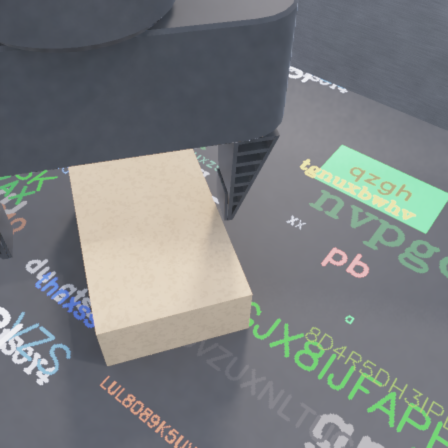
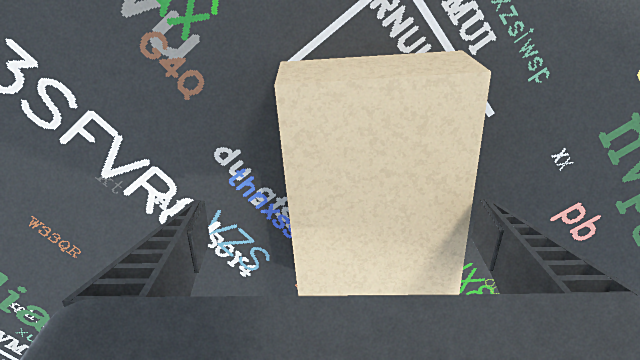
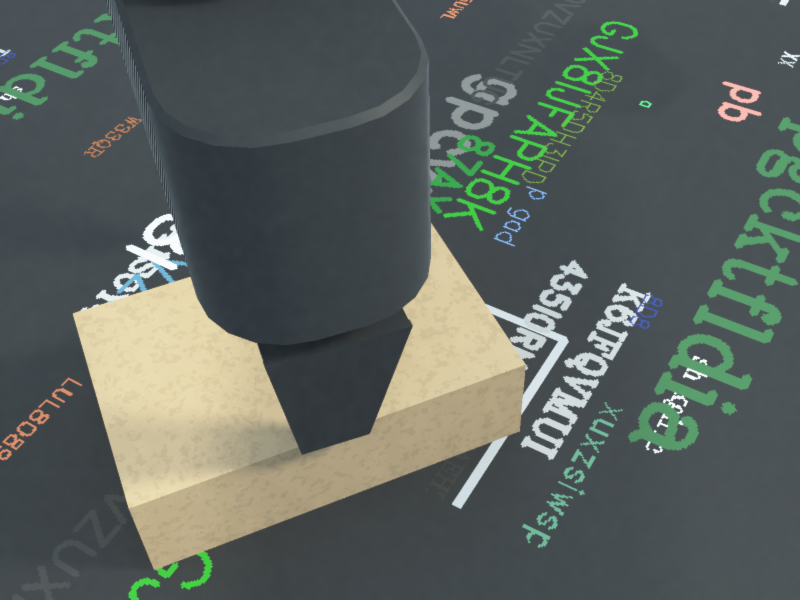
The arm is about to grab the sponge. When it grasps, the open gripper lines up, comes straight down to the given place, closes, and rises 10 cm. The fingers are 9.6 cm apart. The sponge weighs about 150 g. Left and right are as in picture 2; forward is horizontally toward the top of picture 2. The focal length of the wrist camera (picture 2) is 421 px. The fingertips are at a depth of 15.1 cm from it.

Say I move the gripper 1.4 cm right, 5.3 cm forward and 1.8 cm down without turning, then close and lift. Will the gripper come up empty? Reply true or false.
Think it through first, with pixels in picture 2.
Open fingertips: (241, 58) and (527, 58)
Their height above the table: 1.3 cm
Way in: clear.
The fingers overlap it by 1.5 cm from their tips.
Width at the pads: 6.5 cm
Once gripped, the pads press on it head-on.
Weight: about 150 g
Center of mass: (375, 195), 5.0 cm horizontally from the middle of where it's gripped
The pads can hold that.
Answer: false

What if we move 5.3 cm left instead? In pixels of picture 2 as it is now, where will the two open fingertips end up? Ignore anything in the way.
(57, 221) and (327, 219)
